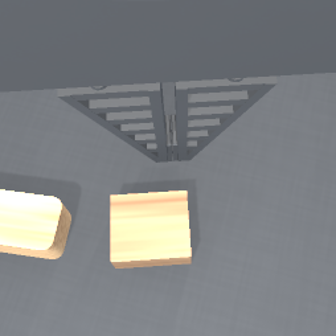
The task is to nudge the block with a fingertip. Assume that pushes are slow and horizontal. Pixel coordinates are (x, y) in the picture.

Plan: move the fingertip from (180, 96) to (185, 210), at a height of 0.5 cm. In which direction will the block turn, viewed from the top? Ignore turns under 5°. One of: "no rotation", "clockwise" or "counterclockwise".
clockwise
